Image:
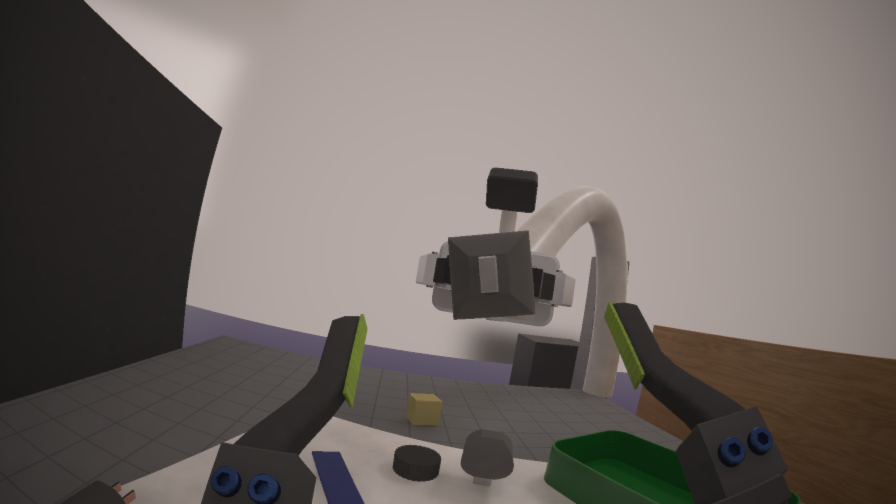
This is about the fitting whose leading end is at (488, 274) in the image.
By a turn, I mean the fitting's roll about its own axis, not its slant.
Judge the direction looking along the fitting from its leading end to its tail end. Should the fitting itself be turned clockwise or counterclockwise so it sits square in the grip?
clockwise
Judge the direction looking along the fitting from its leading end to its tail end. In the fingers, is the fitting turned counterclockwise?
yes
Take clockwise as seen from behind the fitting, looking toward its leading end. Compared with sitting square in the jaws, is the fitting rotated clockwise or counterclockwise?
clockwise
